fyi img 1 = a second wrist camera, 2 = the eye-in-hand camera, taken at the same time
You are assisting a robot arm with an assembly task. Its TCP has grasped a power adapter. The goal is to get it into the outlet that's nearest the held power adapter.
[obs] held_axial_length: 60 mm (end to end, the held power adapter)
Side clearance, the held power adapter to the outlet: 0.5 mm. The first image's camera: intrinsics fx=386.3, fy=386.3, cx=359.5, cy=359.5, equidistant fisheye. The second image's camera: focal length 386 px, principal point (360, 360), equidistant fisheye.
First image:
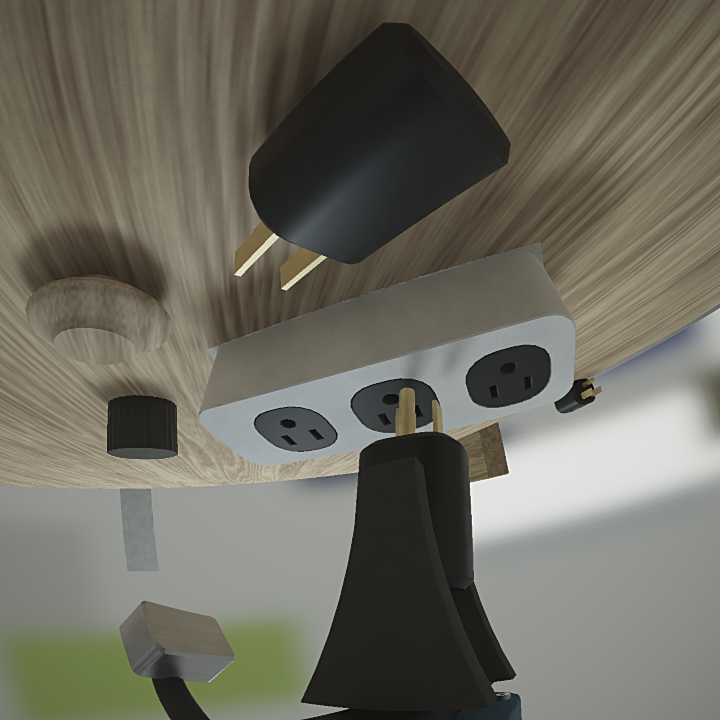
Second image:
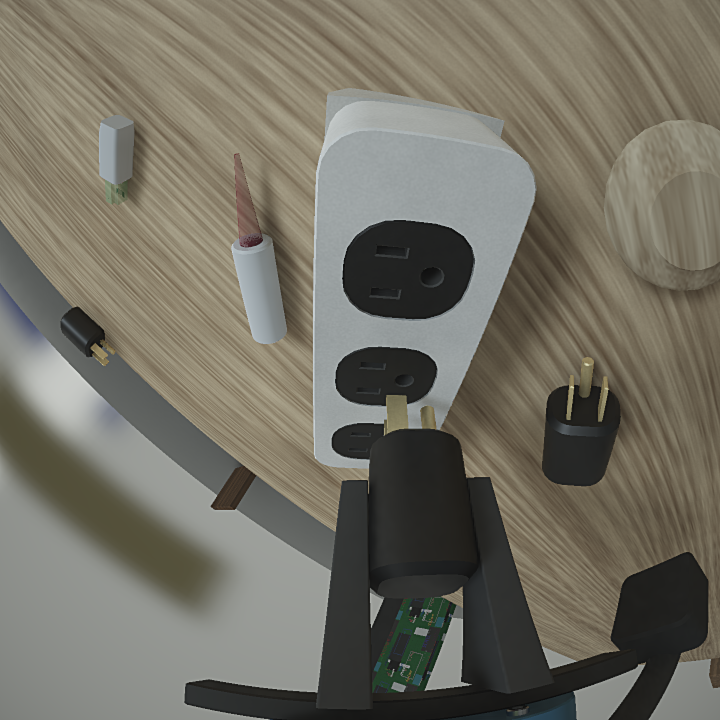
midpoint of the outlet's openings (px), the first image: (396, 408)
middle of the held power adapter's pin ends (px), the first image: (413, 400)
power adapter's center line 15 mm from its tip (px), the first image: (414, 441)
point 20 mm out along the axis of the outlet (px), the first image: (399, 458)
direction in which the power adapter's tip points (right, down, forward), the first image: [0.06, -0.78, 0.62]
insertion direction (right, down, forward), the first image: [0.00, -0.74, 0.67]
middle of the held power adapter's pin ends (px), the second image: (409, 408)
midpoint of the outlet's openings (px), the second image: (386, 379)
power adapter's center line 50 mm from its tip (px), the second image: (419, 553)
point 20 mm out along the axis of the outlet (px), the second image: (389, 433)
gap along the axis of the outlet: 0.5 cm
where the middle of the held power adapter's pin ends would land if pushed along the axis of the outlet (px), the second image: (408, 397)
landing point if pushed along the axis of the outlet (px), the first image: (412, 388)
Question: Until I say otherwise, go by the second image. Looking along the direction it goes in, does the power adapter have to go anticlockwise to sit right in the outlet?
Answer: No
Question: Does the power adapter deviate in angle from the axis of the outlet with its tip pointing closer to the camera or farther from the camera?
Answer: farther
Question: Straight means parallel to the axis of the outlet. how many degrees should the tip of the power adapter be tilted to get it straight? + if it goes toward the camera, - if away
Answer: +5°
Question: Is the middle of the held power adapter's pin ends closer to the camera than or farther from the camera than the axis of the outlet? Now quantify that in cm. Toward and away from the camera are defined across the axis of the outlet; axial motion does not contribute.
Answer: farther, 1.0 cm
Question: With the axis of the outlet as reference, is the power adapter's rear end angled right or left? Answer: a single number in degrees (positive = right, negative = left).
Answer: -1
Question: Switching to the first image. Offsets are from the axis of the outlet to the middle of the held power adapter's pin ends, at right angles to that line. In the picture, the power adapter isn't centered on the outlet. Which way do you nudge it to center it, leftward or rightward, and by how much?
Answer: Leftward, 6 mm
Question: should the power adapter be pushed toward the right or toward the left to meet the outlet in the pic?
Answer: toward the left
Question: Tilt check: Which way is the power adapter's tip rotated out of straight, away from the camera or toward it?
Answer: The tip is rotated 3° toward the camera.
